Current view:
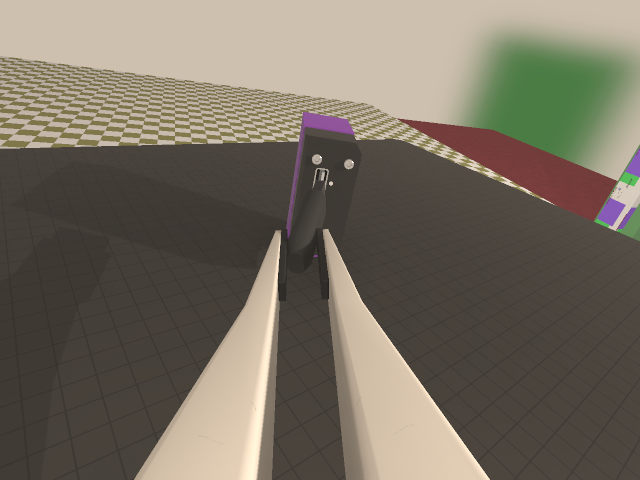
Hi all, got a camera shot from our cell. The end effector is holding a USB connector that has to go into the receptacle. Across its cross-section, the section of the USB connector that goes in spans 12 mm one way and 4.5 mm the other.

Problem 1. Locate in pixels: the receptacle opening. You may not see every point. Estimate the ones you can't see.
[320, 181]
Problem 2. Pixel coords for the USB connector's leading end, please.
[320, 191]
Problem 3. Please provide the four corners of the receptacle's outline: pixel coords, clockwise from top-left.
[317, 168], [327, 170], [323, 194], [313, 192]
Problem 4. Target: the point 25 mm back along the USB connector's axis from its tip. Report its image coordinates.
[310, 220]
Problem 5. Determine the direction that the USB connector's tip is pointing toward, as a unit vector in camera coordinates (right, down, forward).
[0.17, -0.61, 0.77]
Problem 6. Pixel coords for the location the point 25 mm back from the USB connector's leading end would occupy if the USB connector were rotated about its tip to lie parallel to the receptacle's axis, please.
[323, 213]
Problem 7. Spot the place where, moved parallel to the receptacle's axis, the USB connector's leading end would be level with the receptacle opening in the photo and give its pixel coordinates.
[319, 185]
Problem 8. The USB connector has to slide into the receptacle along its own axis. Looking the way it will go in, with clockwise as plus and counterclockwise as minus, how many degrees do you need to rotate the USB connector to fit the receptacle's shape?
+10°
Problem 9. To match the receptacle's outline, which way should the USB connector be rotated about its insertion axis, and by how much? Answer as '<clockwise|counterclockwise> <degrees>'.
clockwise 10
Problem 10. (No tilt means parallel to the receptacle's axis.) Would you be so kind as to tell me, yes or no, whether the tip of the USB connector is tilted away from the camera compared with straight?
No
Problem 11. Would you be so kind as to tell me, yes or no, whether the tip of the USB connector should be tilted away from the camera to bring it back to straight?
Yes
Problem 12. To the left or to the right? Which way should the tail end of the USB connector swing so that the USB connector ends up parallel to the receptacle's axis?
Right
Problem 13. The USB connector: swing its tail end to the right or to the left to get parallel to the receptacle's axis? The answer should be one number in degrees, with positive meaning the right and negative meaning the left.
14
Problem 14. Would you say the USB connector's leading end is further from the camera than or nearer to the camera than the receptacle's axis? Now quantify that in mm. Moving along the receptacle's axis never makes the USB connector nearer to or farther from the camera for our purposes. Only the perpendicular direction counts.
2.1 mm further
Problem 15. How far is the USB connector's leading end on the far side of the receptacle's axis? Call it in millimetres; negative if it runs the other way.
2.1
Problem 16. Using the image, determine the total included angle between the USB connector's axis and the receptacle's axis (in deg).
16
